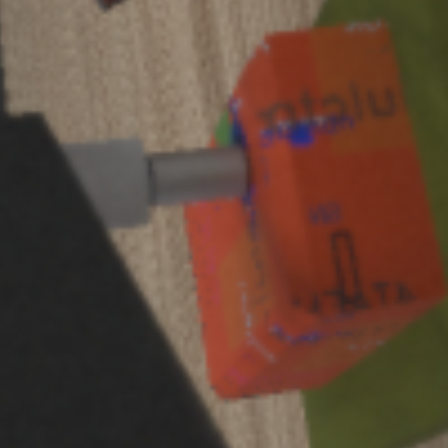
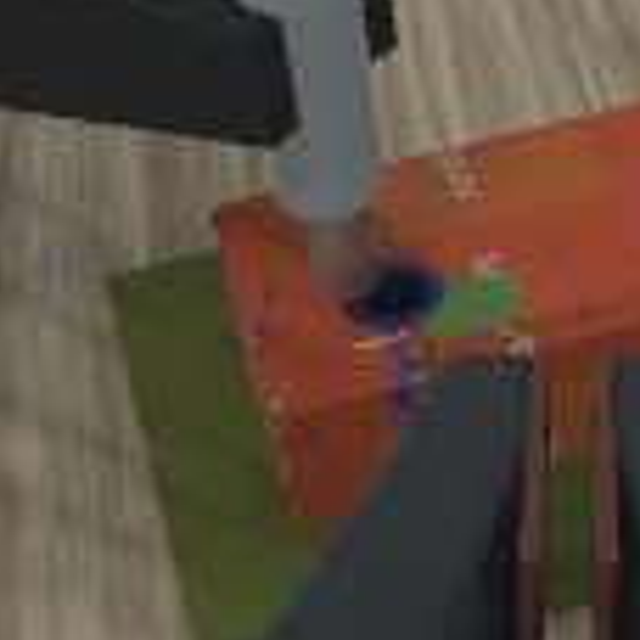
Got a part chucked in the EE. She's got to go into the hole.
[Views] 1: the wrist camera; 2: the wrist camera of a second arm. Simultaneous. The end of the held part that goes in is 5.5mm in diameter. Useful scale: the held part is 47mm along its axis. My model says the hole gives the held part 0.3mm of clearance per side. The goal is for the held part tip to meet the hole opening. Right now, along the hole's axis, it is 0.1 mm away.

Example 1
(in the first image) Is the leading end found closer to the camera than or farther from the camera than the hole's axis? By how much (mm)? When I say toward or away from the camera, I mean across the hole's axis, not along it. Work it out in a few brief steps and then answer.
The first image: leading end at (248, 169), hole at (240, 161)
The second image: leading end at (349, 288), hole at (393, 294)
Let g be the gap along the axis, d the offset away from the first image's camera, and s the offset downward in the first image
s ≈ 0.9 mm
In the first image it looks -0.7 mm out along the axis: 0.98 g + 0.22 d = -0.7
In the second image it looks -3.6 mm across the axis (right is positive): 0.99 d + 0.16 s = -3.6
Solving: g = 0.1 mm, d = -3.8 mm
So: Closer, 3.8 mm
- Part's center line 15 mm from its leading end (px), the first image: (103, 185)
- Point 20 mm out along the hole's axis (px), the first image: (51, 181)
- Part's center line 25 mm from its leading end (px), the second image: (307, 42)
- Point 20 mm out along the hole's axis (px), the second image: (362, 100)
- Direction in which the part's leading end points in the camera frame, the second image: [0.07, 0.76, 0.64]
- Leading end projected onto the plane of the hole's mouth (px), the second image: (349, 289)
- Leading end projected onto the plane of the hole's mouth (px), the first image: (249, 169)
